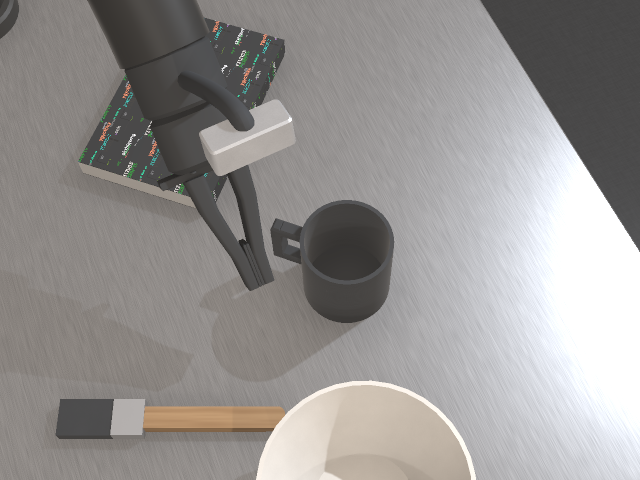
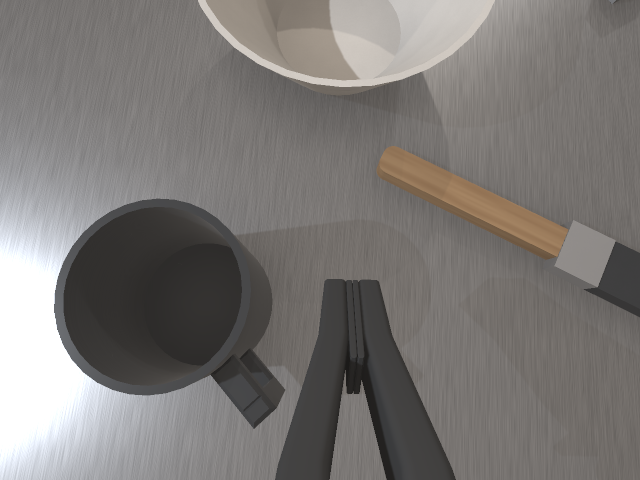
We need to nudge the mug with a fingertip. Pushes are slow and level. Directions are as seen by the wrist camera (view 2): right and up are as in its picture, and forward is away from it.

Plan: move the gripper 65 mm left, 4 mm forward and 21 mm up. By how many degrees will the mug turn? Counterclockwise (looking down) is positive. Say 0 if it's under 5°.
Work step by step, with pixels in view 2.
The push goes from (350, 298) to (193, 245).
In view 2, it goes mostly left.
The center of mass is at (196, 308). Projected to the push's height, it's at (167, 304).
The push's line passes above the center of mass.
Pushing left, above the center of mass, turns it counterclockwise.
Answer: 19

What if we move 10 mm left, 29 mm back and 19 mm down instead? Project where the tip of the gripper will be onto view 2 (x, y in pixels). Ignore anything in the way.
(327, 366)

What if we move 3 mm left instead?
(342, 298)
